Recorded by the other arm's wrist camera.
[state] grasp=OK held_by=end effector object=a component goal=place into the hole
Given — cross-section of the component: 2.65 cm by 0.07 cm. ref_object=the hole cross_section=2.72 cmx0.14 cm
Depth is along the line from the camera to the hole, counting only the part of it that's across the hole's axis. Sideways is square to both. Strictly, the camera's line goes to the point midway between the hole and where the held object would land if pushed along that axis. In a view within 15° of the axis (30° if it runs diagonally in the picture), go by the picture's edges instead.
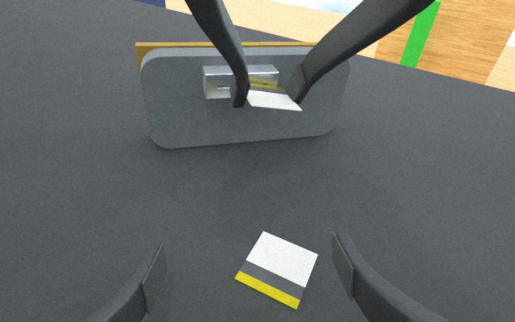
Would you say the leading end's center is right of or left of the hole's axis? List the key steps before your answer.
Leading end at (259, 84), hole at (242, 85)
Gap along the axis ≈ 2.0 mm
Pushed straight in, it lands at (258, 83)
Its miss has a component of 14.7 px right
Scale that way ≈ 1.86 px/mm
Offset = 14.7 / 1.86 = 7.9 mm
So: right

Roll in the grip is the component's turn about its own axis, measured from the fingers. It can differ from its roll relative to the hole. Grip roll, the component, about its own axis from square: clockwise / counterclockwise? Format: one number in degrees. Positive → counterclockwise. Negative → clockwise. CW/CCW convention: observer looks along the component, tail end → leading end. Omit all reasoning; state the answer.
-11

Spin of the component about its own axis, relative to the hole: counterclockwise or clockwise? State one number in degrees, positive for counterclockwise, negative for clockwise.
-11

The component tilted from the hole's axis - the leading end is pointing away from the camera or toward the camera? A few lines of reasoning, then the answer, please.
If it were straight, the component would be seen about 28° from end-on
It's seen about 30° from end-on
Its tail end leans 30 - 28 = 2° away from the camera, so its leading end points toward the camera
So: toward

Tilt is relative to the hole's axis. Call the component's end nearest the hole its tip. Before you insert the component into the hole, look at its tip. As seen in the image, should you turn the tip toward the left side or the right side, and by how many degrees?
The right side, 3 degrees

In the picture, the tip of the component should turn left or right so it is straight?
right
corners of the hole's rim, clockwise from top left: (217, 85), (266, 83), (266, 86), (217, 88)
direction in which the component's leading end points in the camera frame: [-0.31, -0.59, 0.74]
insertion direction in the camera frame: [-0.26, -0.59, 0.76]
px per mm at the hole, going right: 1.9
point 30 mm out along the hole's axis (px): (256, 112)
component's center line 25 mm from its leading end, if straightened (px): (272, 105)
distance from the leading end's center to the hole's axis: 8.6 mm
